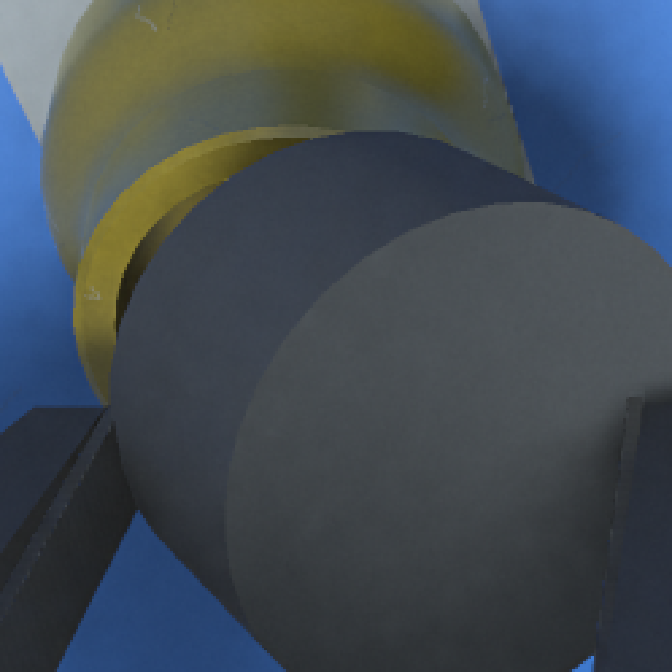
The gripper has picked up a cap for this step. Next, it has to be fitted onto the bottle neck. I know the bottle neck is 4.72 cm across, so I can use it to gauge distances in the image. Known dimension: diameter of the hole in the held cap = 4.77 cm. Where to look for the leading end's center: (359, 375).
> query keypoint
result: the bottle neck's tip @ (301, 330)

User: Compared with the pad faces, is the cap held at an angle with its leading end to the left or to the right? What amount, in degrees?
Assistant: left, 38.3°
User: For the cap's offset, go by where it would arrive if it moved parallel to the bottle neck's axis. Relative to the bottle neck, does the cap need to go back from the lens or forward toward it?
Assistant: Back from the lens, 3.1 mm.
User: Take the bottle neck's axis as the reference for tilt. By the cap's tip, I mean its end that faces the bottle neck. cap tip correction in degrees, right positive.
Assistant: 23.2
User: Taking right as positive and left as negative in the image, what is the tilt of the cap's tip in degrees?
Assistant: -23.2°
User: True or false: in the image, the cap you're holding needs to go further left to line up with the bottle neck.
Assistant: True
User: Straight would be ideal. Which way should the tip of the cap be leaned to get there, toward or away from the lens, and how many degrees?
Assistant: Toward the lens, 6.1°
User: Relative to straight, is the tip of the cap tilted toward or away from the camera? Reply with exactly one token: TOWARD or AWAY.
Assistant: AWAY
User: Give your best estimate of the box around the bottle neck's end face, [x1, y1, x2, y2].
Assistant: [82, 138, 505, 500]
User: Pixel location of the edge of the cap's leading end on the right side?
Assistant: (571, 325)
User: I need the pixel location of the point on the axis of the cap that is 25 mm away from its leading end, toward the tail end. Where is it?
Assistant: (480, 462)
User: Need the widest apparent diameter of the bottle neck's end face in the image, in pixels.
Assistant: 423 px
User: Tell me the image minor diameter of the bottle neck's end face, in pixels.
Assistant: 362 px
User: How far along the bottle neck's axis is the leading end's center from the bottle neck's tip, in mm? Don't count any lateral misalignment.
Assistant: 17.0 mm
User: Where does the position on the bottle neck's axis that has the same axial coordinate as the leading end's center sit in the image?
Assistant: (306, 405)
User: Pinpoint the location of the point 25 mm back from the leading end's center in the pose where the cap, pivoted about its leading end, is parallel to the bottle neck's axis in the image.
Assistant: (375, 506)
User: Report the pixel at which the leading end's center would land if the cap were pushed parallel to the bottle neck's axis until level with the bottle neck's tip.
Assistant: (351, 301)
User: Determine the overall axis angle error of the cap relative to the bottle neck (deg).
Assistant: 23.9°
